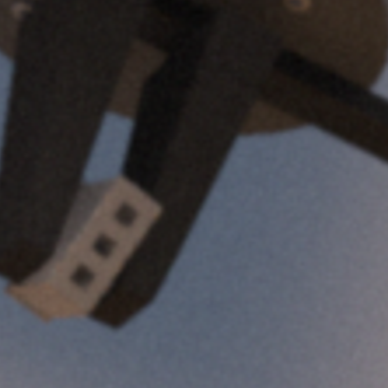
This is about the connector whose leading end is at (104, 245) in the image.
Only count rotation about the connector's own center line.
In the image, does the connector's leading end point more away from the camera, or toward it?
toward
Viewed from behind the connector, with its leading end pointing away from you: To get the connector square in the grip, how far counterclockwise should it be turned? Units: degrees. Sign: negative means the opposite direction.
-12
